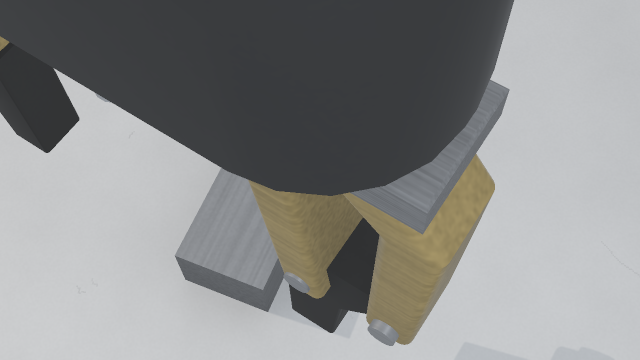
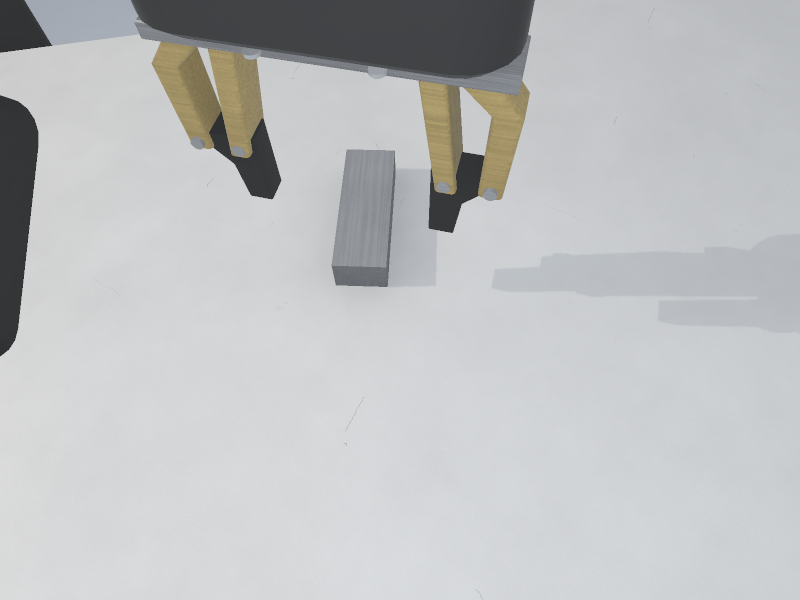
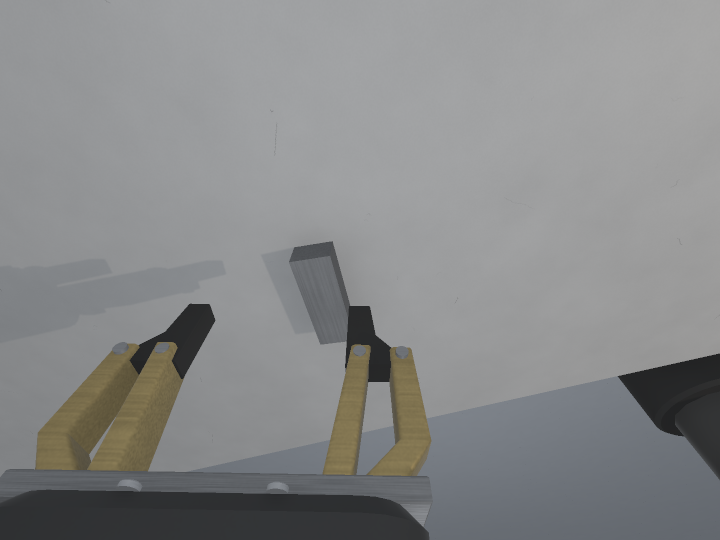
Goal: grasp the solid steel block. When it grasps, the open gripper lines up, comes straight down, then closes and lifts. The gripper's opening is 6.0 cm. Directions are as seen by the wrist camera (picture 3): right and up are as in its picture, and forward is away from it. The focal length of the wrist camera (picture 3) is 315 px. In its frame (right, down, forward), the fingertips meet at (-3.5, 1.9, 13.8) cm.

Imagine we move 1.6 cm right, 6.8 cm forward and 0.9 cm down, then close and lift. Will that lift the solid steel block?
No
